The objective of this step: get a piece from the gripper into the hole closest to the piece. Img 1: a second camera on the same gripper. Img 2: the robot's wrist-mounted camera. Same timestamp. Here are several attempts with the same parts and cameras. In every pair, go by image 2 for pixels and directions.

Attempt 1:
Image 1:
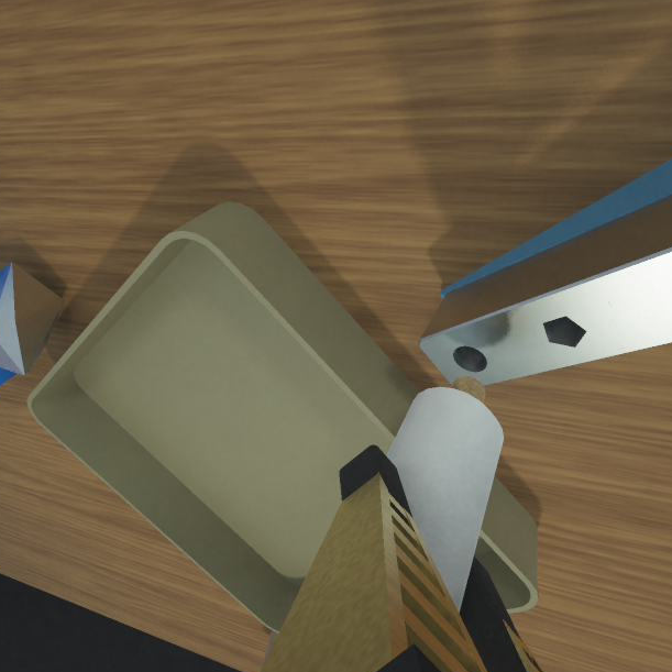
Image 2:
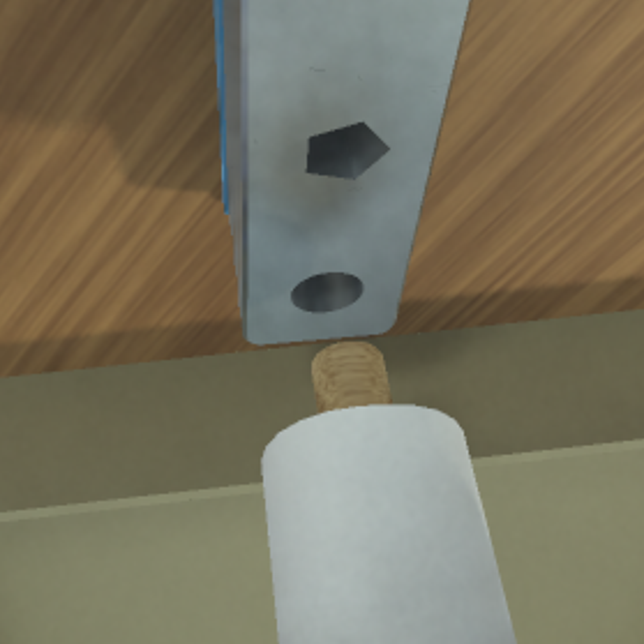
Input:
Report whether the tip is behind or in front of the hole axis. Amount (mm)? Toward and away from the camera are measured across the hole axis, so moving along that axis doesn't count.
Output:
in front, 4.1 mm

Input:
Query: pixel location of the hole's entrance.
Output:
(327, 293)

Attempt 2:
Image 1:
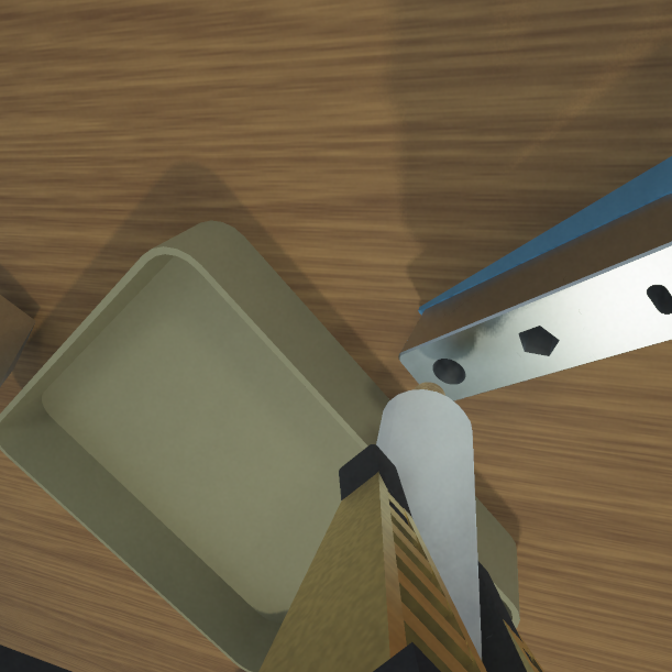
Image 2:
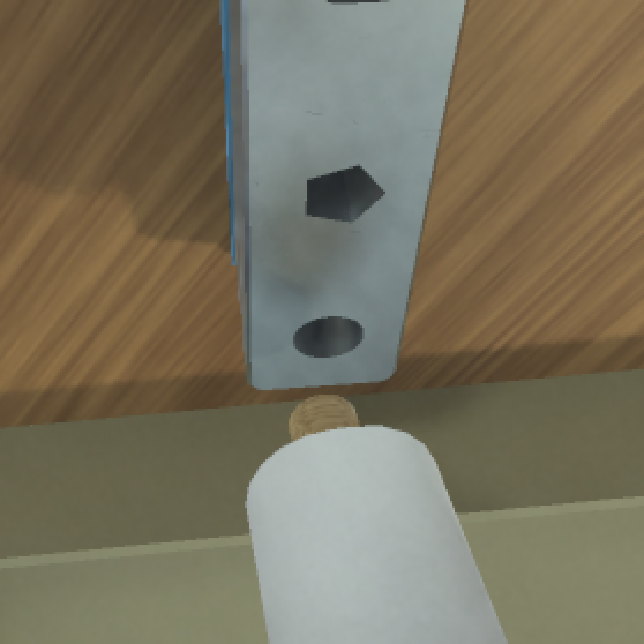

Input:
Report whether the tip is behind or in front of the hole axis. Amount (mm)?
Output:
behind, 0.6 mm

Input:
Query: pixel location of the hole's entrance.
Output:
(328, 337)

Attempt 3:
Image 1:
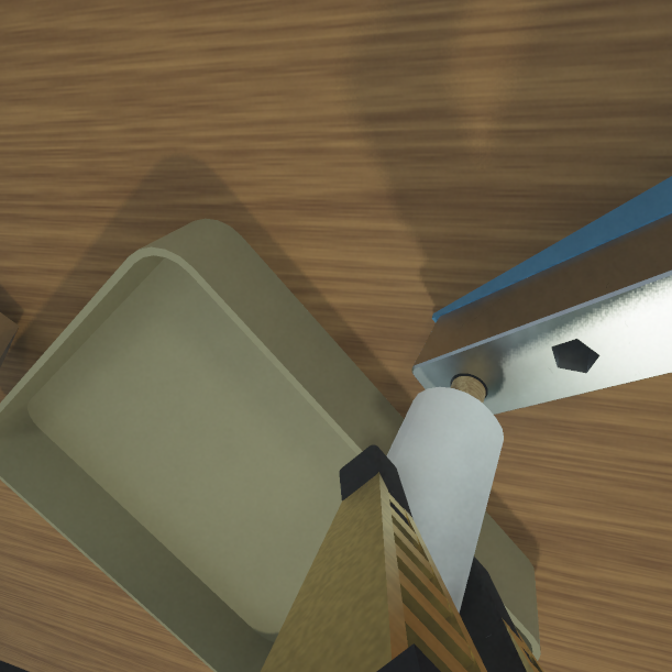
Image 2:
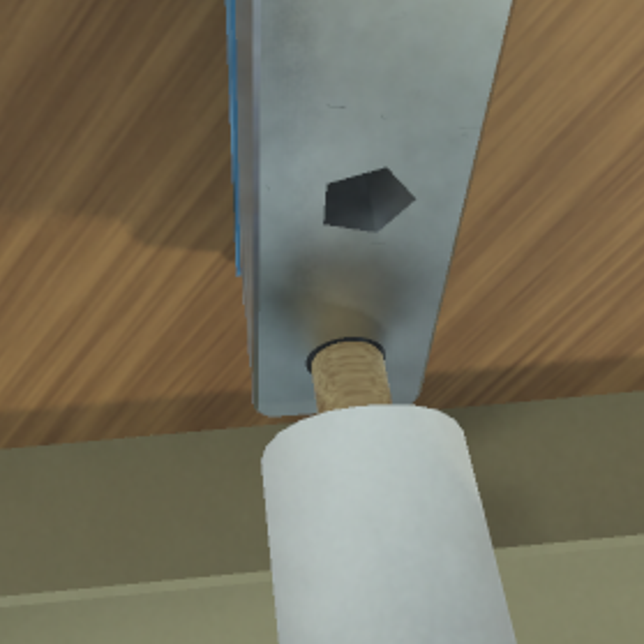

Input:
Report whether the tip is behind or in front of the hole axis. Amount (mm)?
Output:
0.0 mm

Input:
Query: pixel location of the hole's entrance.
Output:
(345, 360)

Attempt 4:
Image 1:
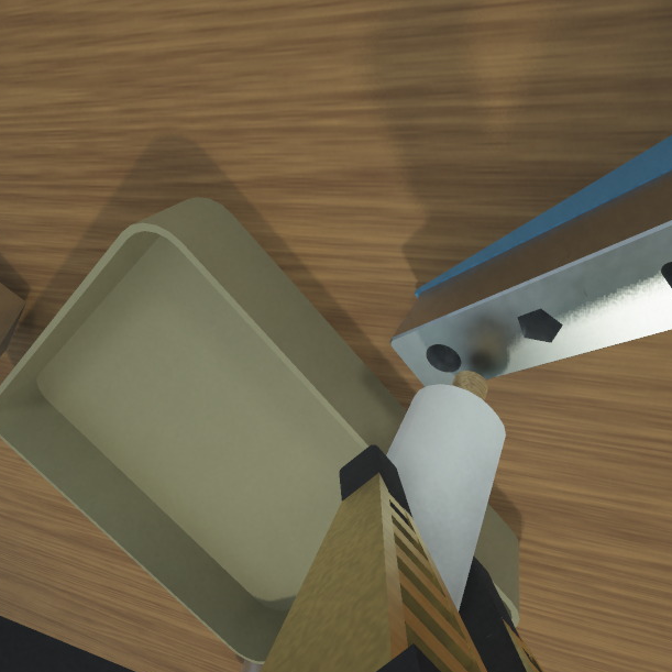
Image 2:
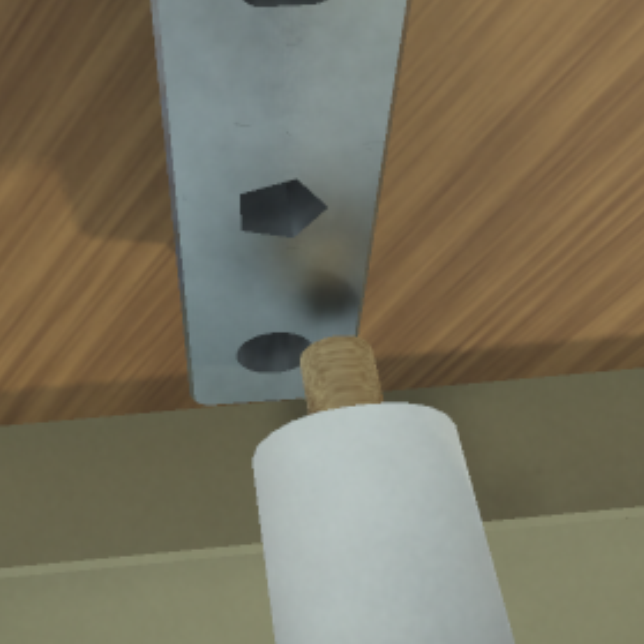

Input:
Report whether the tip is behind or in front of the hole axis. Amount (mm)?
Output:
in front, 5.0 mm

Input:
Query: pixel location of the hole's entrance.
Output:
(274, 353)

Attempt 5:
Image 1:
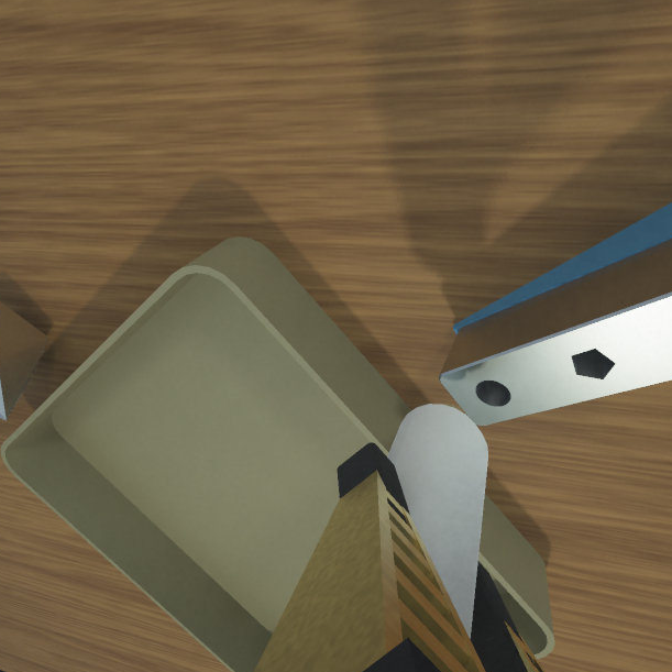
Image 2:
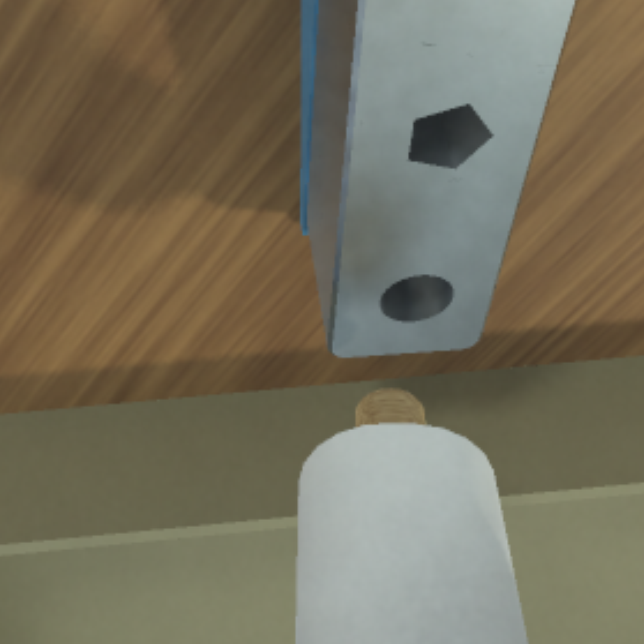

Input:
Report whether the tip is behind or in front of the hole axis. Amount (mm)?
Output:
behind, 6.6 mm

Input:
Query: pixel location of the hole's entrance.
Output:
(416, 299)

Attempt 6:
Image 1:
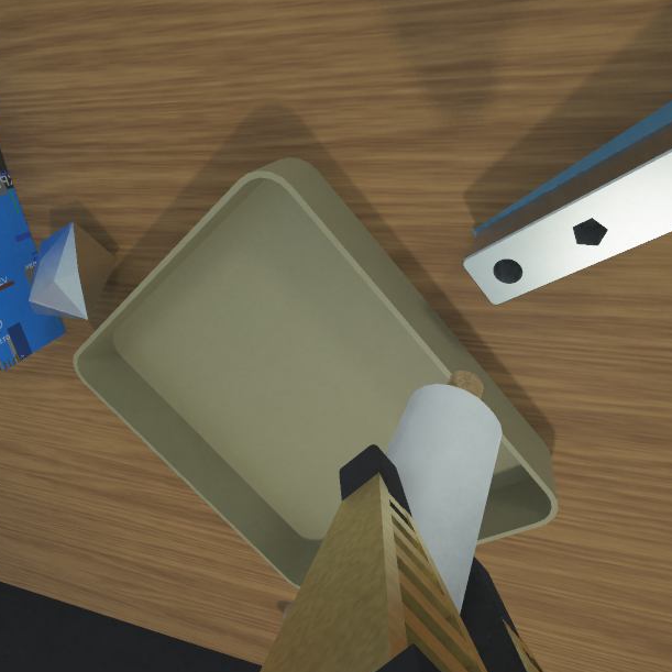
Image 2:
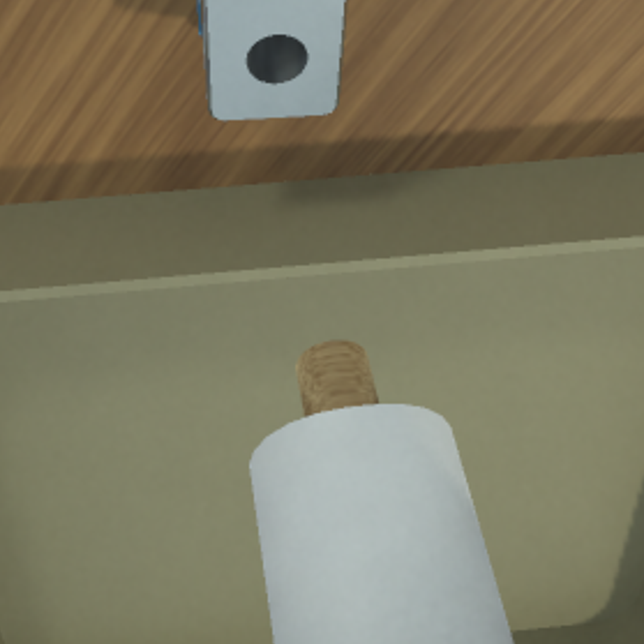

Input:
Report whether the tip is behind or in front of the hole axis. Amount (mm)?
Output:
behind, 1.1 mm

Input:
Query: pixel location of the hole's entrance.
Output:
(277, 59)
